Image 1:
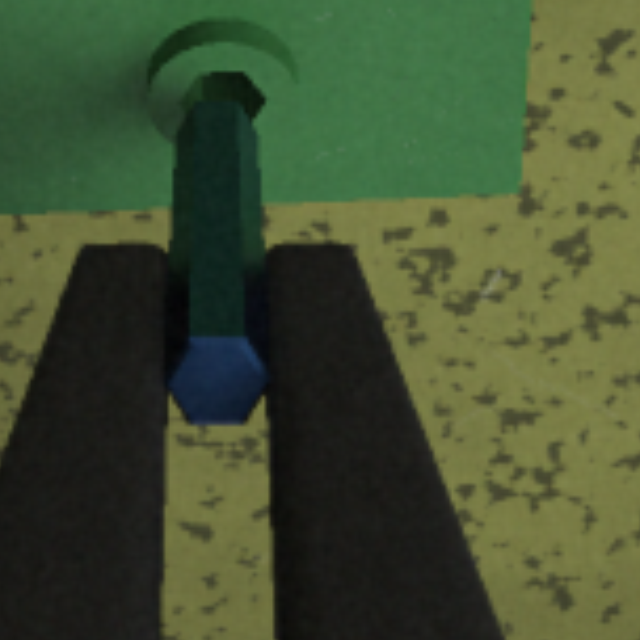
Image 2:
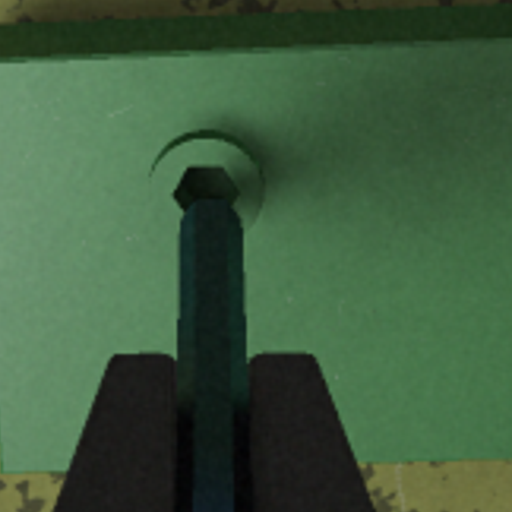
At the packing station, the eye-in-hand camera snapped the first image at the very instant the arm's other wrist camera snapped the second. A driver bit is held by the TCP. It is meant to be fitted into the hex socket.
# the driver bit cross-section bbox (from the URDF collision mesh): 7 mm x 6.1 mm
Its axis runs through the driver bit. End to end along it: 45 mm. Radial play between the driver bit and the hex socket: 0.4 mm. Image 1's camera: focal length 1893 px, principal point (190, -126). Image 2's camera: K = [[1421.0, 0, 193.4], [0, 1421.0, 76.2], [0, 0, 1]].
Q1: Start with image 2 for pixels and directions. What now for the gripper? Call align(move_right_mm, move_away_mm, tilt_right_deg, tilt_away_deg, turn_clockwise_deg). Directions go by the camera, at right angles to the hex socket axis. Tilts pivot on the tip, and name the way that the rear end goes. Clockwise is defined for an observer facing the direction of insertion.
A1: align(-0.7, -1.0, -2, -21, -2)
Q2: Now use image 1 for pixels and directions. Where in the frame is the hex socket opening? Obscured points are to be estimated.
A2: (222, 102)
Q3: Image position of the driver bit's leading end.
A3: (216, 132)
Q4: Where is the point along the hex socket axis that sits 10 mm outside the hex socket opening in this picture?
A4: (225, 179)
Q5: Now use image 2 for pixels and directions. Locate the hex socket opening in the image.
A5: (205, 194)
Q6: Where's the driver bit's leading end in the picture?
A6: (210, 218)
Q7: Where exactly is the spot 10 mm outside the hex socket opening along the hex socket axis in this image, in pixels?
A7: (204, 224)
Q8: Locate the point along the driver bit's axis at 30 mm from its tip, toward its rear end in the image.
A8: (212, 425)
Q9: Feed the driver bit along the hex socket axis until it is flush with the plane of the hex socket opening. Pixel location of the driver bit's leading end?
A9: (211, 202)
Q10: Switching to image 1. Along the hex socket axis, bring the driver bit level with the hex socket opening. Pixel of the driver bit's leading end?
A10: (215, 93)
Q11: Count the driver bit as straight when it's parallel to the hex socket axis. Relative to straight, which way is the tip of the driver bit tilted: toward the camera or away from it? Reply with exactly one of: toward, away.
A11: away
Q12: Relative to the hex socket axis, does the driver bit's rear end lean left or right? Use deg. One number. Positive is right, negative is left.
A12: -1
